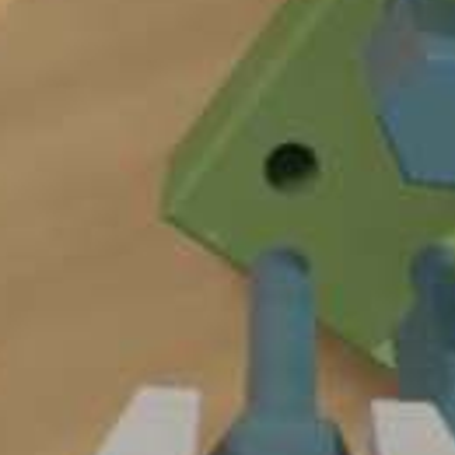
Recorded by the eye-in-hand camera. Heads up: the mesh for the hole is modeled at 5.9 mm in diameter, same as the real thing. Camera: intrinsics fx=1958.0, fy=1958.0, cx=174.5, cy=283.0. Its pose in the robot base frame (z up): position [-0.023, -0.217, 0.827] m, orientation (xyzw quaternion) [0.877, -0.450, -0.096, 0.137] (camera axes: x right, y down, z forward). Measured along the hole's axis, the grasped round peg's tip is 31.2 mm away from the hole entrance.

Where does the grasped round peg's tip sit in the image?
(281, 275)
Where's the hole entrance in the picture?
(291, 168)
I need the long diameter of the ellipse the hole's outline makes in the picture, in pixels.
55 px
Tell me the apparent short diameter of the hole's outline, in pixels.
53 px
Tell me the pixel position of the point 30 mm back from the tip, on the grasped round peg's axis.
(280, 410)
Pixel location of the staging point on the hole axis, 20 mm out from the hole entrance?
(293, 225)
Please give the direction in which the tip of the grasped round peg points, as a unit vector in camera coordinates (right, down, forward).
[0.05, -0.35, 0.94]
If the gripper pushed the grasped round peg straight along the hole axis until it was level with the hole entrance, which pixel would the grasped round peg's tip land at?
(279, 180)
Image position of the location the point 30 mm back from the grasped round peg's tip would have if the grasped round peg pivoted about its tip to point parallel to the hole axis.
(283, 401)
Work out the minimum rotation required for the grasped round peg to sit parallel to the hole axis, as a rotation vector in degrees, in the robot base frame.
[-1, 1, 0]
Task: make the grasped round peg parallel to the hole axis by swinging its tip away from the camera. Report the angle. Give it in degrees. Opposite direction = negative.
1
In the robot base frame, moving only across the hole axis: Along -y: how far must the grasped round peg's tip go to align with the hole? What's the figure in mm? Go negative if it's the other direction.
0.3
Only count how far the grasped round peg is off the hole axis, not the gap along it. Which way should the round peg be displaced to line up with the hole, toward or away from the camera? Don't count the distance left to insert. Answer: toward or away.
toward
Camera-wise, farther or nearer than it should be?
Farther
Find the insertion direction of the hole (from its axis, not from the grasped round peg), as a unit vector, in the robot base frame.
[0.00, 0.00, -1.00]
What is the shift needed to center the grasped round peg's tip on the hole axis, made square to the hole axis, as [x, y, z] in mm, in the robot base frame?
[1.7, -0.3, 0.0]
